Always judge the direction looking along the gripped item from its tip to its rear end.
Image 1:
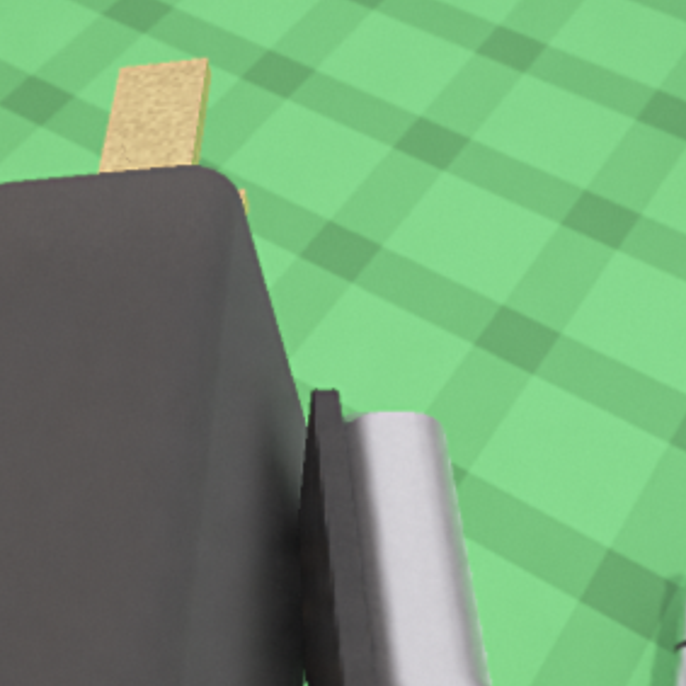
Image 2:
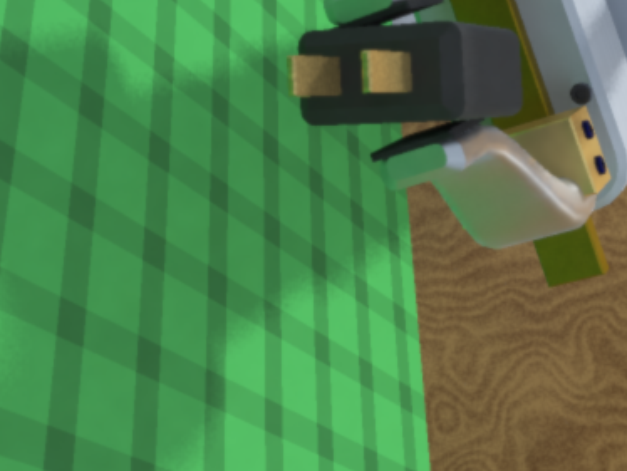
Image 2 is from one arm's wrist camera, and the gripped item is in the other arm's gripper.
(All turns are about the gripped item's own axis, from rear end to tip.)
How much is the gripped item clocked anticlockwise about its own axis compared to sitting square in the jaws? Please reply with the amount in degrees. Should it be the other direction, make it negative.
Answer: -14.4
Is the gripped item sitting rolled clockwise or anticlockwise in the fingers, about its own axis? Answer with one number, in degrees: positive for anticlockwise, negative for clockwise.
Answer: -14.4
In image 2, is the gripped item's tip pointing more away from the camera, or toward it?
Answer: toward
